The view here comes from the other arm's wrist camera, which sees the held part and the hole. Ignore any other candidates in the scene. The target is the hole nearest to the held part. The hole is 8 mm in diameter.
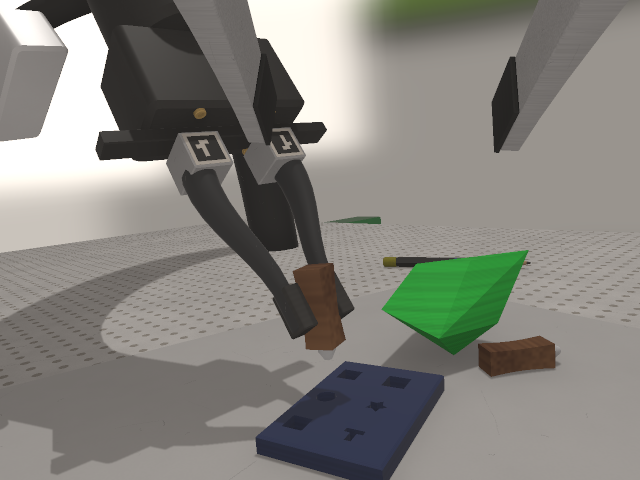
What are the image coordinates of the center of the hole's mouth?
(326, 396)
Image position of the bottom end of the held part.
(328, 358)
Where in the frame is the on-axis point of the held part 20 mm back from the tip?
(320, 308)
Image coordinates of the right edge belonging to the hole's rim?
(336, 395)
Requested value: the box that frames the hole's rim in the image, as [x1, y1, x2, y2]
[316, 391, 336, 401]
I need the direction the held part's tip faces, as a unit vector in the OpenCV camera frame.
[0.16, 0.98, 0.11]
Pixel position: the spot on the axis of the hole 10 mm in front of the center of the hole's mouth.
(324, 372)
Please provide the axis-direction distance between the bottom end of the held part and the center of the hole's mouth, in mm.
16.4
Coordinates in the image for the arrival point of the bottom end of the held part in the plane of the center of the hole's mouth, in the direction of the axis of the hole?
(331, 398)
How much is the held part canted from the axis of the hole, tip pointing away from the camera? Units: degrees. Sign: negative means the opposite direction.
-2
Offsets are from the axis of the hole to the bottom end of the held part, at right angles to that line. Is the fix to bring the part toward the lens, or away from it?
Away from the lens, 2.2 mm.
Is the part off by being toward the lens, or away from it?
Toward the lens, 2.2 mm.
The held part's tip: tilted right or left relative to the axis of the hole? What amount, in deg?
5° right
